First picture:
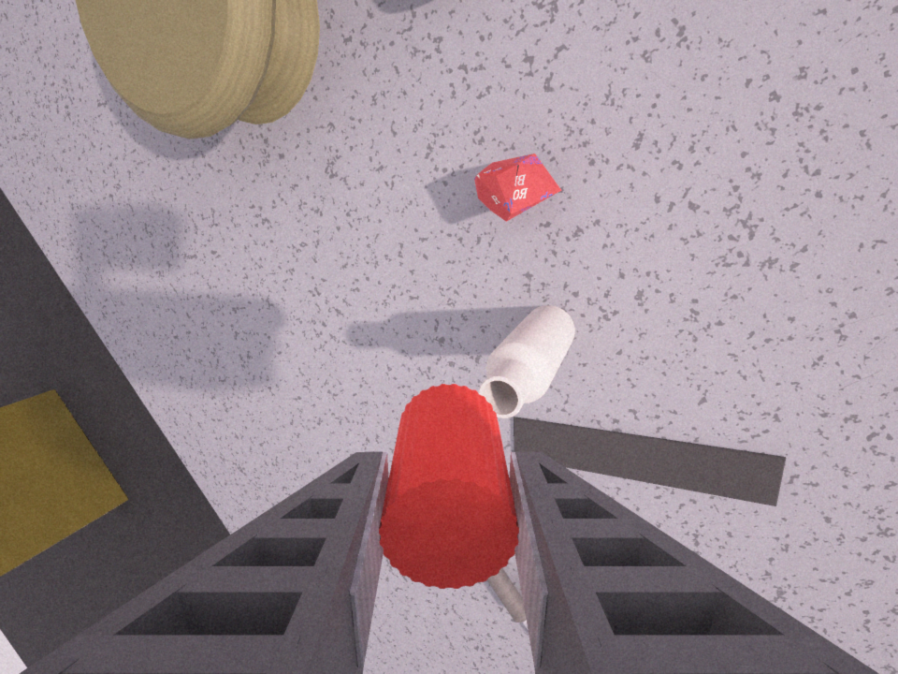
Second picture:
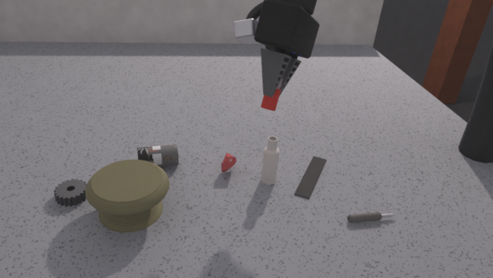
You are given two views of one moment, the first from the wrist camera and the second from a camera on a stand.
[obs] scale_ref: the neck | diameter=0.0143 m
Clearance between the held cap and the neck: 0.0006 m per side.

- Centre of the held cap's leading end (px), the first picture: x=448, y=428
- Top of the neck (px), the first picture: x=499, y=397
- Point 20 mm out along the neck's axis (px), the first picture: x=478, y=427
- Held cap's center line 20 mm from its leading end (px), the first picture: x=448, y=489
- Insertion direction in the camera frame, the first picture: [0.40, -0.29, 0.87]
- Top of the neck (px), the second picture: x=273, y=138
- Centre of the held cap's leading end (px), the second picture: x=267, y=108
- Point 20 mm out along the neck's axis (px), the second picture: x=274, y=126
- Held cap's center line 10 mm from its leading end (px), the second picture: x=269, y=102
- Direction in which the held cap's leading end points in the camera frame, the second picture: [-0.26, 0.95, 0.18]
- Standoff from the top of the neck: 44.1 mm
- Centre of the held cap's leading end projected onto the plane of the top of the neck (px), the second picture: x=265, y=135
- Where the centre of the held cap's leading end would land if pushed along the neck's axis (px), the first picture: x=507, y=359
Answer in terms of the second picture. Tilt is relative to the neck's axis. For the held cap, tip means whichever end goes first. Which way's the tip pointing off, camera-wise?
Toward the camera.
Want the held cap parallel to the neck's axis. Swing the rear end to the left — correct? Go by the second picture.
Yes
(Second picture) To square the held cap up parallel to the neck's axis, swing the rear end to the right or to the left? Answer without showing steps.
Left
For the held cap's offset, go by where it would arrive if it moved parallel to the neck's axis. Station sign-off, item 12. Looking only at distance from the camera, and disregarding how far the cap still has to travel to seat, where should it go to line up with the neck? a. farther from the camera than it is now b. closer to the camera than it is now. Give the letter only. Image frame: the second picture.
b
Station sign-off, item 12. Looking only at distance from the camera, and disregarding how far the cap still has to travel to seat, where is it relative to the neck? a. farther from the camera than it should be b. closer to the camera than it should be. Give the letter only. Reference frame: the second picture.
a
